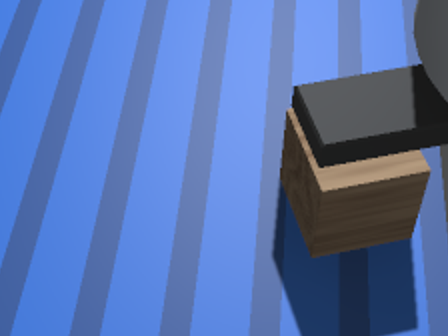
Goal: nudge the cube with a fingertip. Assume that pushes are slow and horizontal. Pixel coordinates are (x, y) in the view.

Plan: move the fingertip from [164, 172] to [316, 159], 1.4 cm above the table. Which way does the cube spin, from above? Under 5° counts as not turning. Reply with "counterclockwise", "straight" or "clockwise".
clockwise
